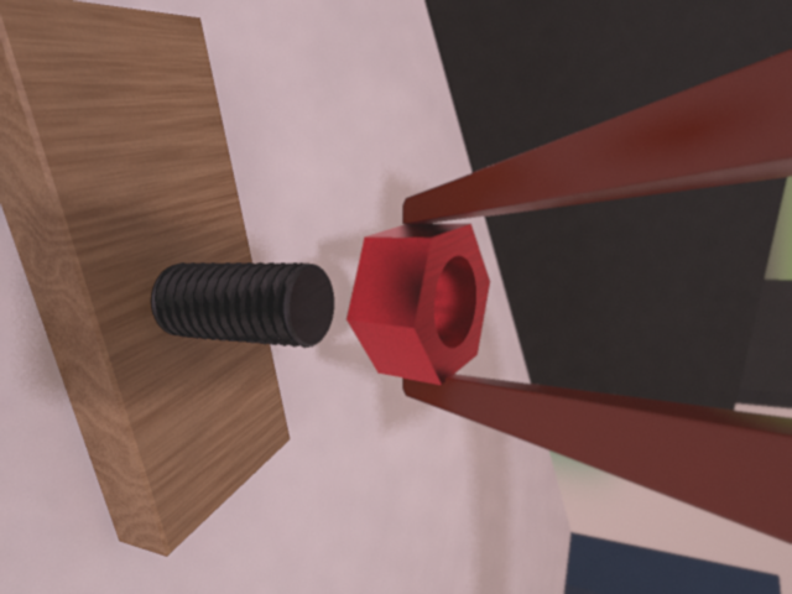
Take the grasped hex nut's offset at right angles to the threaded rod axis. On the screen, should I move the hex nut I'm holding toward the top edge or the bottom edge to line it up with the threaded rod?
bottom
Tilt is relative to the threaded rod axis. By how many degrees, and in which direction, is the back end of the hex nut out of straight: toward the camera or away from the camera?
7°, toward the camera
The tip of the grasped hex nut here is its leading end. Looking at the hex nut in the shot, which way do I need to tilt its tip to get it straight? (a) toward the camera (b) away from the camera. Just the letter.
a
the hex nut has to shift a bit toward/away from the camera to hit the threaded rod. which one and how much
toward, 11.7 mm
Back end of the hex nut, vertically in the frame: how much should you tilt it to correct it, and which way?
3°, up
